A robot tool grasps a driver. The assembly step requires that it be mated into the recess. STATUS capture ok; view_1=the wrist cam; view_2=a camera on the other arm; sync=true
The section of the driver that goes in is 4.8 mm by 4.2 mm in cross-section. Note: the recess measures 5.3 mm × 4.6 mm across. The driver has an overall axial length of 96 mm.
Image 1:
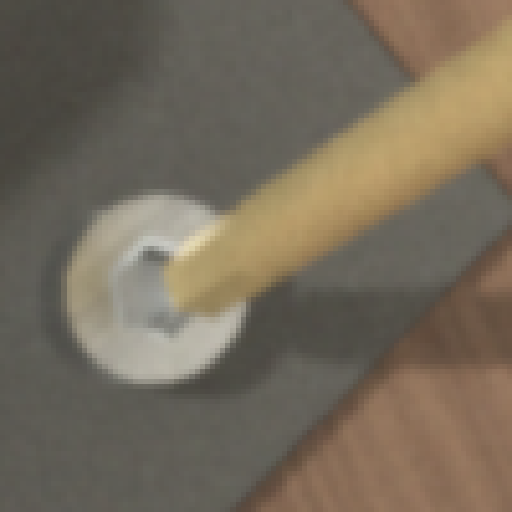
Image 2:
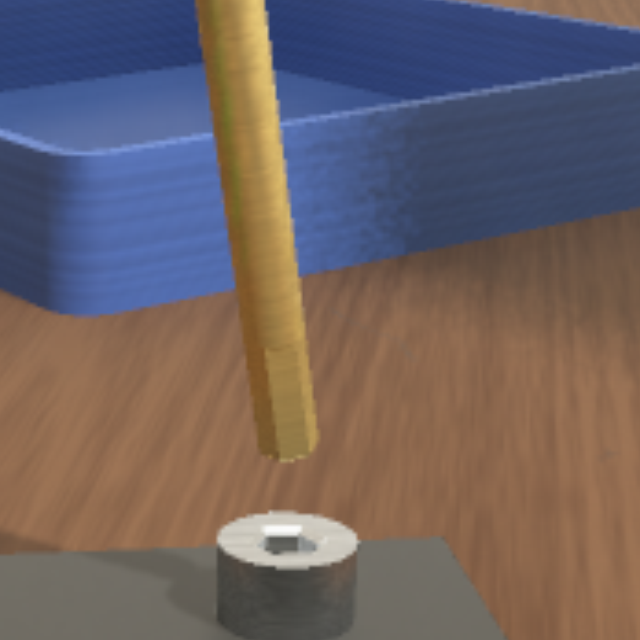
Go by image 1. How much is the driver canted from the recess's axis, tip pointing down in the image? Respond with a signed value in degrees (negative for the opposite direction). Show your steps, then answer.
Tip at [199, 280]
30 mm back along its center line: [426, 135]
If it were straight, that would be at [394, 245]
The difference has a component of 102.8 px up in the image
At about 20.95 px/mm, that's 102.8 / 20.95 = 4.9 mm
Its tail end leans asin(4.9 / 30) = 9° that way, so its tip points down in the image
Answer: 9
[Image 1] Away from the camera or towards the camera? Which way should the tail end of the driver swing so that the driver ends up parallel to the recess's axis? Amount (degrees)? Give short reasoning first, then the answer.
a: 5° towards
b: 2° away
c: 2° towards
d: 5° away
Tip at [199, 280]
30 mm back along its center line: [426, 135]
If it were straight, that would be at [394, 245]
The difference has a component of 52.6 px away from the camera
At about 19.42 px/mm, that's 52.6 / 19.42 = 2.7 mm
Its tail end leans asin(2.7 / 30) = 5° that way, so its tip points towards the camera
Answer: a
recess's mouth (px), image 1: [158, 287]
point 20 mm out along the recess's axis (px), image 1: [268, 267]
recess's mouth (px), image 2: [287, 539]
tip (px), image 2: [289, 450]
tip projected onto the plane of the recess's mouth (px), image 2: [286, 538]
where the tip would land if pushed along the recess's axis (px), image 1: [160, 288]
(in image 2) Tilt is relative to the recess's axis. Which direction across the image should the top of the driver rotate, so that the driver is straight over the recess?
Right
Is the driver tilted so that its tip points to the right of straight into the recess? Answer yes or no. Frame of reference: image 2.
yes
